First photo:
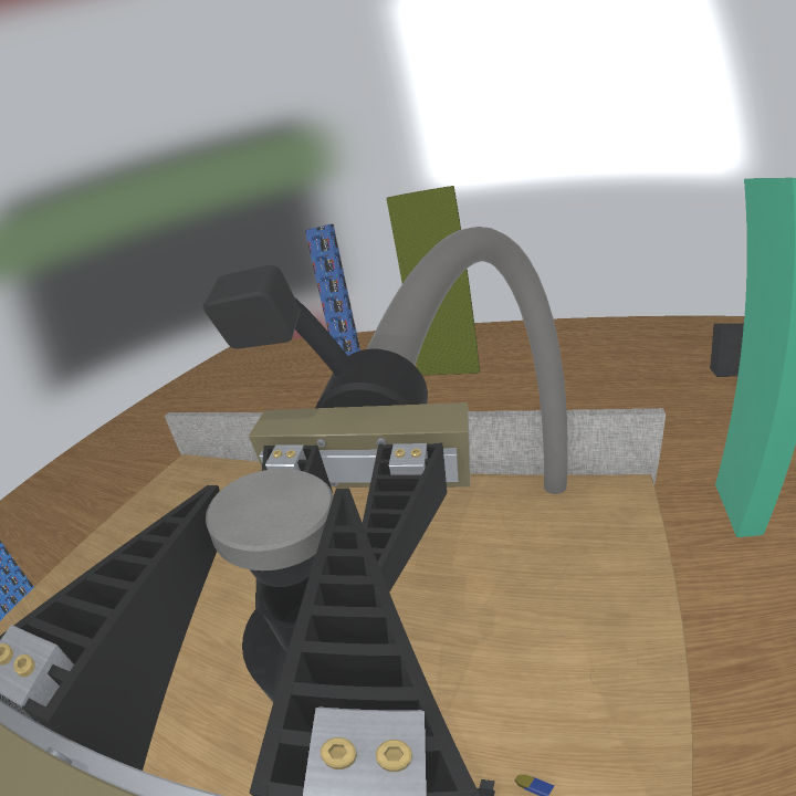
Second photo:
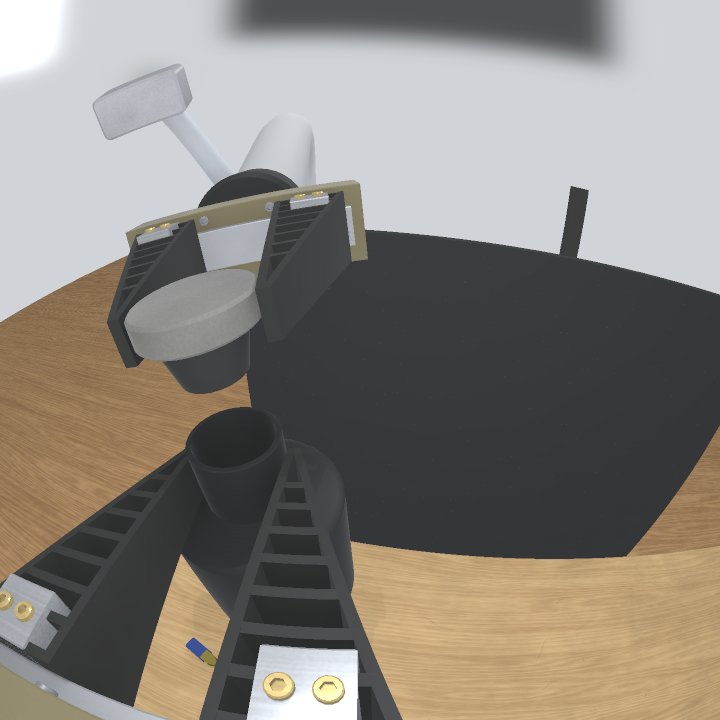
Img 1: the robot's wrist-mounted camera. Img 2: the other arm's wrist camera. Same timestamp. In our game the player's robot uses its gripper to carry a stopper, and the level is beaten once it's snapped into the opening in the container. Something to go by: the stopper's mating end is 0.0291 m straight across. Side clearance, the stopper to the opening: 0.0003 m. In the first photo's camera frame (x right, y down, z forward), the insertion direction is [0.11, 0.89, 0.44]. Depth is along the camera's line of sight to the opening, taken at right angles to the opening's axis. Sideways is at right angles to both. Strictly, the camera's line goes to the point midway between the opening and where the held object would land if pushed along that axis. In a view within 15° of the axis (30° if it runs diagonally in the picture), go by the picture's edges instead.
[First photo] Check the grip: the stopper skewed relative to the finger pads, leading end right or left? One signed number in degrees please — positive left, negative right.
0
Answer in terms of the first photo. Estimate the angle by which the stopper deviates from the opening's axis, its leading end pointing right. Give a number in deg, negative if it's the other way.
-5
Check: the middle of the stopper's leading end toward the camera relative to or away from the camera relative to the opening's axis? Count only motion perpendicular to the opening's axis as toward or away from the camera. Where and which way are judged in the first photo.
toward
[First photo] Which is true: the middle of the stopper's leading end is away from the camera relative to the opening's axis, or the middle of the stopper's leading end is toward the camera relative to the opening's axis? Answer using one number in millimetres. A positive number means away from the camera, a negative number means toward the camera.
-5
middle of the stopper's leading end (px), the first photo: (284, 562)
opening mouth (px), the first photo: (299, 591)
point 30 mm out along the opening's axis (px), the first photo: (277, 537)
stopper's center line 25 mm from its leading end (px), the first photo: (268, 505)
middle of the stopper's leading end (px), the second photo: (214, 371)
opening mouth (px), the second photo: (232, 436)
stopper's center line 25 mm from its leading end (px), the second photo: (190, 297)
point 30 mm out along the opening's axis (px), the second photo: (210, 356)
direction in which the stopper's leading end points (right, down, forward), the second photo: [0.10, 0.84, 0.53]
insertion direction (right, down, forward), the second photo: [0.04, 0.87, 0.49]
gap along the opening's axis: 22 mm
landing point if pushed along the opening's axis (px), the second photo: (230, 428)
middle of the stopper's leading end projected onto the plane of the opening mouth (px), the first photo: (300, 600)
